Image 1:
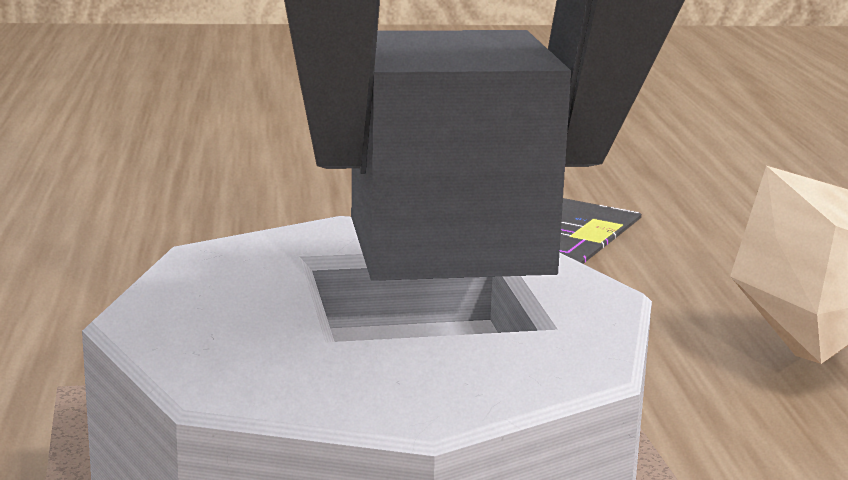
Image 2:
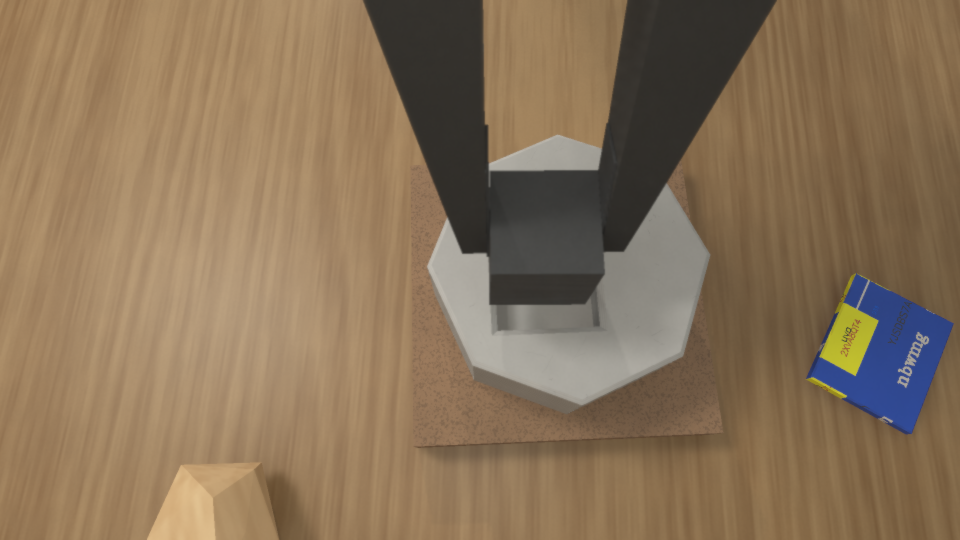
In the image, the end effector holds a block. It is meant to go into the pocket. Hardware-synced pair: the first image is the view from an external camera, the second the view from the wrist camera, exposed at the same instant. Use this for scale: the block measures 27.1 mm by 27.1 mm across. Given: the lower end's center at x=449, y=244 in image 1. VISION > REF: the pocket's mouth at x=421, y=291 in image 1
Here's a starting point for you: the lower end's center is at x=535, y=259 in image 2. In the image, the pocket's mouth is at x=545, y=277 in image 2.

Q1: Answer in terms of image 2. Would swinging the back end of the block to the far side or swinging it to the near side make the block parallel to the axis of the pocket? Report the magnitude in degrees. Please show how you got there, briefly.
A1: If it were straight, the block would be seen about 19° from end-on
It's seen about 19° from end-on
Its back end leans 19 - 19 = 0°
Answer: 0 degrees

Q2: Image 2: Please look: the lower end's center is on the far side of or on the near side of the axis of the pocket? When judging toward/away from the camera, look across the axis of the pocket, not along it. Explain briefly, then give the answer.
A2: Image 2: lower end at x=535, y=259, pocket at x=545, y=277
Image 1: lower end at x=449, y=244, pocket at x=421, y=291
Let g be the gap along the axis, d the offset away from image 2's camera, and s the offset to the right in image 2
s ≈ -4.4 mm
In image 2 it looks 4.1 mm out along the axis: 0.3 g + 0.95 d + 0.04 s = 4.1
In image 1 it looks 7.1 mm out along the axis: 0.93 g - 0.38 d + 0.06 s = 7.1
Solving: g = 8.6 mm, d = 1.8 mm
Answer: Far side

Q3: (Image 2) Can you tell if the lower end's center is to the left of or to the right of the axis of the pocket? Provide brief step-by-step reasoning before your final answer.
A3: Lower end at x=535, y=259, pocket at x=545, y=277
Gap along the axis ≈ 8.7 mm
Pushed straight in, it lands at x=533, y=268
Its miss has a component of 14.5 px left
Scale that way ≈ 3.32 px/mm
Offset = 14.5 / 3.32 = 4.4 mm
Answer: Left

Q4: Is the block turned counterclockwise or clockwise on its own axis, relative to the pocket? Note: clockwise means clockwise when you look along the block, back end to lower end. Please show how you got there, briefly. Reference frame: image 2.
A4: Across its lower end, its midline runs from x=488, y=259 to x=582, y=259
Matched to the pocket, that would run from x=488, y=261 to x=582, y=257
So it's rolled about 2° clockwise
Answer: Clockwise

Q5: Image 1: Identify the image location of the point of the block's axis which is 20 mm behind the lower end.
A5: x=453, y=116

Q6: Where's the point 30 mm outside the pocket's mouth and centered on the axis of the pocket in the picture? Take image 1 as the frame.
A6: x=426, y=103

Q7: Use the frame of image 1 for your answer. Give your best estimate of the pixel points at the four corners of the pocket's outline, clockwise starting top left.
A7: x=311, y=260, x=493, y=252, x=542, y=325, x=336, y=336

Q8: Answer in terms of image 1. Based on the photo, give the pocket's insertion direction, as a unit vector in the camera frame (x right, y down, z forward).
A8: [-0.03, 0.94, 0.34]

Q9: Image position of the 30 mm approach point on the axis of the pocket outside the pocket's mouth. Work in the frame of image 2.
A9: x=557, y=244

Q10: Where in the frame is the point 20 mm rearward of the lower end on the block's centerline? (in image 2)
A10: x=542, y=235

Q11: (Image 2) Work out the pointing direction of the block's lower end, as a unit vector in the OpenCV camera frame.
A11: [0.00, 0.30, 0.95]

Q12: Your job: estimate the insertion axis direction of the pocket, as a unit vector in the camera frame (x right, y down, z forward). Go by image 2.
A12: [0.00, 0.30, 0.95]

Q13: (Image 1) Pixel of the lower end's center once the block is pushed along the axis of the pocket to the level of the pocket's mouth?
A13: x=447, y=297
